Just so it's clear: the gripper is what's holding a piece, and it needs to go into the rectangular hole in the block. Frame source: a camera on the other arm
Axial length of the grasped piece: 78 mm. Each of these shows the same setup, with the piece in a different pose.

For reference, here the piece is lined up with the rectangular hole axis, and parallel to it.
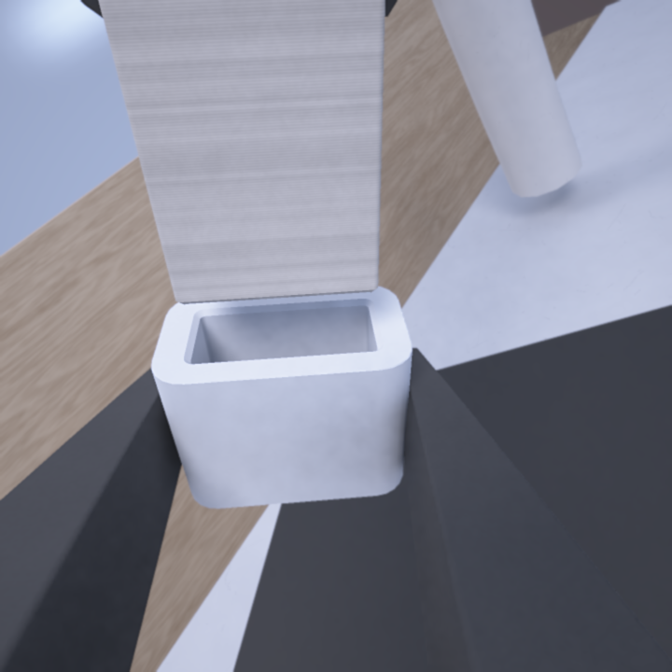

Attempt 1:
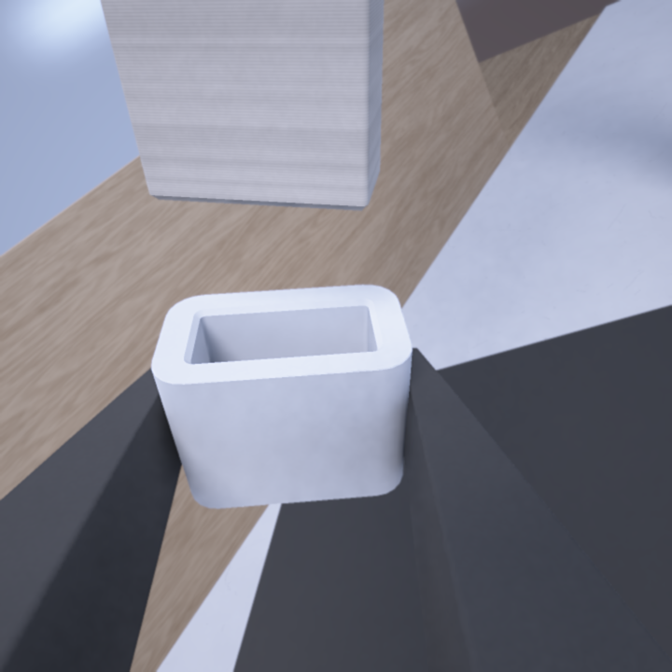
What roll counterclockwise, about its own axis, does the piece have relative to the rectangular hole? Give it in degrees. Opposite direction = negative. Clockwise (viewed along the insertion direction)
-15
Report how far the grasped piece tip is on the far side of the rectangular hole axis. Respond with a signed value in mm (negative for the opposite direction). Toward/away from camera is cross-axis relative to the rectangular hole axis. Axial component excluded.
0.0
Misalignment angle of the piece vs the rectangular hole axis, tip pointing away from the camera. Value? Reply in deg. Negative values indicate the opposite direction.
0
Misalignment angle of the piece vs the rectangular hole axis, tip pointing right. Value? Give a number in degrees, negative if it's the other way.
0
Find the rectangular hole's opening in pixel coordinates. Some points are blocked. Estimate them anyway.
(284, 328)
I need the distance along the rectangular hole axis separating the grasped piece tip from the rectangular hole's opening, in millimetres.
26.9

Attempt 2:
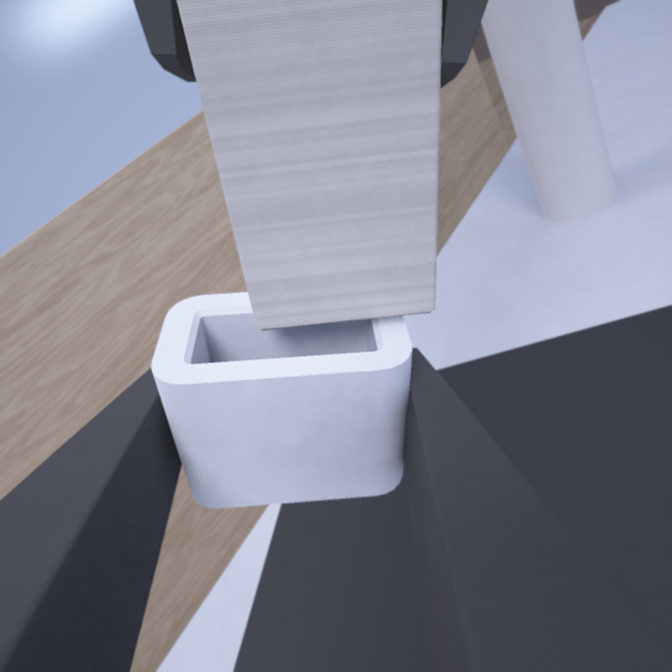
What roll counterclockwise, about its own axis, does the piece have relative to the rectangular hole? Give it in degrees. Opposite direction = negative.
-2
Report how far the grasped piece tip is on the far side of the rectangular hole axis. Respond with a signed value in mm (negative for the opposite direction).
5.3
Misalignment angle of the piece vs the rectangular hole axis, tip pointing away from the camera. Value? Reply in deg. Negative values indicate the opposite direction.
0
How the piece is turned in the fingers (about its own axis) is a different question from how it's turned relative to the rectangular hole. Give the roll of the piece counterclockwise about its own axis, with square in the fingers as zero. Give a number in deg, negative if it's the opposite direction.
3
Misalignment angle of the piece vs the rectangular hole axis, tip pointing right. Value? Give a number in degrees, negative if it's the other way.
4
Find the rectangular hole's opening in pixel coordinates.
(284, 328)
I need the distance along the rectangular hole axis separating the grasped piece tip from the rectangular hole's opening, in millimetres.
1.3

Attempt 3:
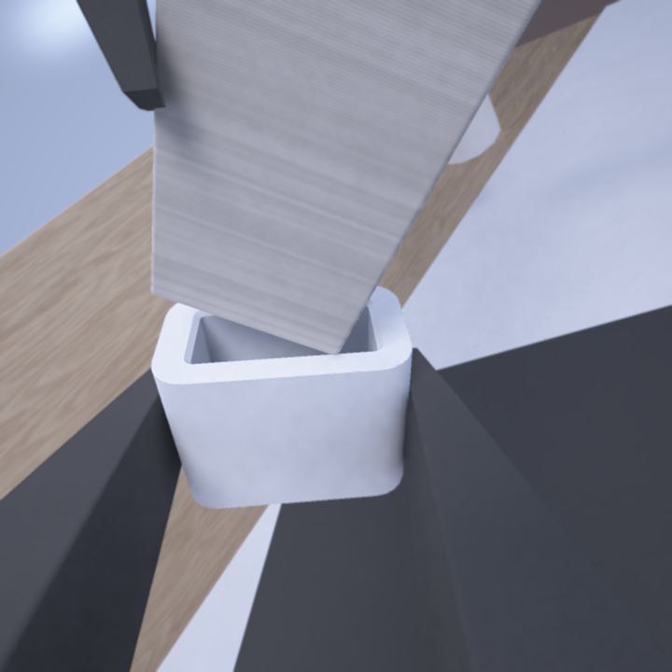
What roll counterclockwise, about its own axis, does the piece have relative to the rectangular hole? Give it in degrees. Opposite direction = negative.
-13
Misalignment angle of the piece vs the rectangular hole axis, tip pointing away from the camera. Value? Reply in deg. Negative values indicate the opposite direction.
21
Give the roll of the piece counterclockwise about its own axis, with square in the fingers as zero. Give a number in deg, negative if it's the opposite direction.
-27
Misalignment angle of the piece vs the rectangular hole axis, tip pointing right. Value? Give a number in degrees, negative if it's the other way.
-15
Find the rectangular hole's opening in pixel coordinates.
(284, 328)
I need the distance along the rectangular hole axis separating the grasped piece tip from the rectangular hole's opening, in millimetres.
7.1

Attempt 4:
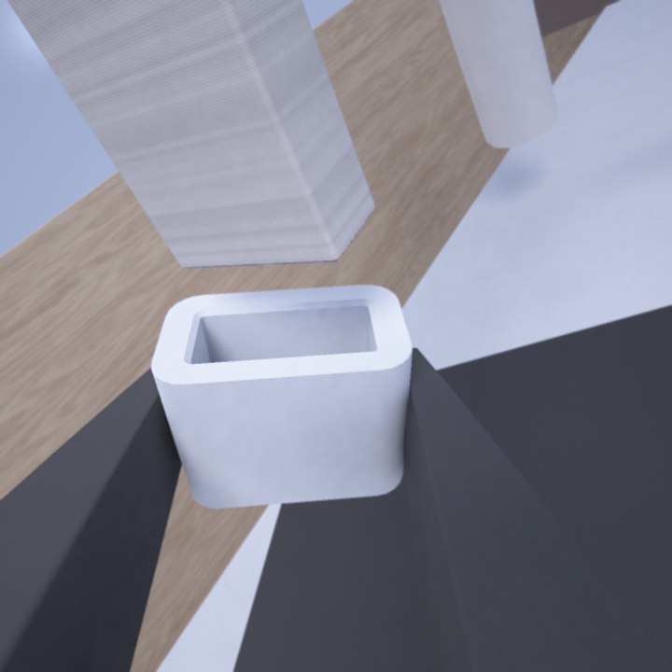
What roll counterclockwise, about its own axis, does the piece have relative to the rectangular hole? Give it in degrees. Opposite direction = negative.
-32
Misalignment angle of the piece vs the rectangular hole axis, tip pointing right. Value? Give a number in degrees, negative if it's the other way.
19
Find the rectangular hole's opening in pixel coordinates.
(284, 328)
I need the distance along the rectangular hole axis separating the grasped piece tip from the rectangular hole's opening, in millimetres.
17.5
